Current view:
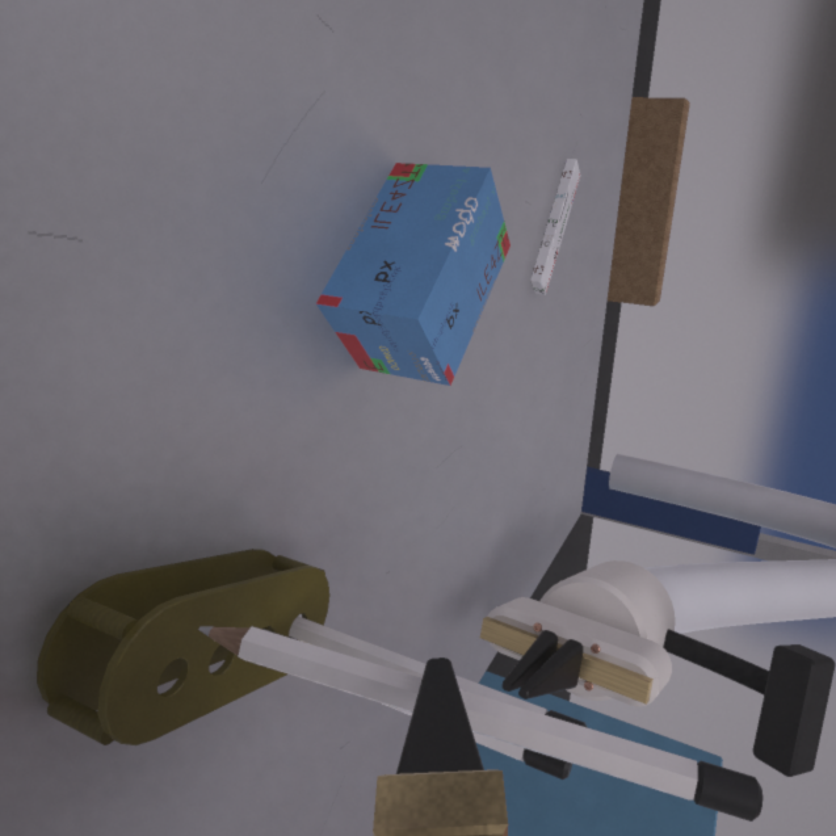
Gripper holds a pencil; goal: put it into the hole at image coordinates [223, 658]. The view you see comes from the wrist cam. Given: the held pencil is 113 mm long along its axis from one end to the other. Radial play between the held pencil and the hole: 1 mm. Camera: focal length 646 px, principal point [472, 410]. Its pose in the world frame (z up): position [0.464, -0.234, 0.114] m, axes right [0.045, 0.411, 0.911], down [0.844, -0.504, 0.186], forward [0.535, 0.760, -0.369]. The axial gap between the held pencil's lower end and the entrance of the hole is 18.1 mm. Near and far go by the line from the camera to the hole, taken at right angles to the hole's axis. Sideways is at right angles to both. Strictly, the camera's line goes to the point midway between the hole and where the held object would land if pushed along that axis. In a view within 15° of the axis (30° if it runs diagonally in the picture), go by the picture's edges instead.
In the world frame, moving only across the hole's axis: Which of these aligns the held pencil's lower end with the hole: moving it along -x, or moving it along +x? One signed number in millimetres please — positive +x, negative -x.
36.2
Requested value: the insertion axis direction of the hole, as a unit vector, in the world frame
[0.00, 0.00, -1.00]
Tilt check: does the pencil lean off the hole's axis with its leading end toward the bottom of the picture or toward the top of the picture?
down
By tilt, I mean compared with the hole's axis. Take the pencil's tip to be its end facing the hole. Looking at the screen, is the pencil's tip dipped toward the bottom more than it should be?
Yes
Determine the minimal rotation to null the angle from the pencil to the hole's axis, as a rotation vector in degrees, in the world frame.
[8, -6, 0]
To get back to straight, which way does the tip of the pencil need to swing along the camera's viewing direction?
Away from the camera
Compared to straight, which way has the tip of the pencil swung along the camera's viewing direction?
Toward the camera
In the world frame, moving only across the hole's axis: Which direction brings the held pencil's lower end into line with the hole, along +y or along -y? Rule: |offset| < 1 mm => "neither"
+y
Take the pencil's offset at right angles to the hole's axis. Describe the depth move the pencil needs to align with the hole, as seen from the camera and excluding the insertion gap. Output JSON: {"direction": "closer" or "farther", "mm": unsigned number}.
{"direction": "farther", "mm": 38.5}
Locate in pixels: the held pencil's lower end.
[200, 628]
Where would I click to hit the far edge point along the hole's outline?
[232, 662]
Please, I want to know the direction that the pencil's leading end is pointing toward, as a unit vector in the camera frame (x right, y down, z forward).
[-0.96, -0.20, 0.19]
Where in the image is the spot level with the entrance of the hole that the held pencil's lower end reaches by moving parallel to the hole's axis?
[138, 603]
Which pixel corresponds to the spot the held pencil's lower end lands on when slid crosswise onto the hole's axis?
[277, 681]
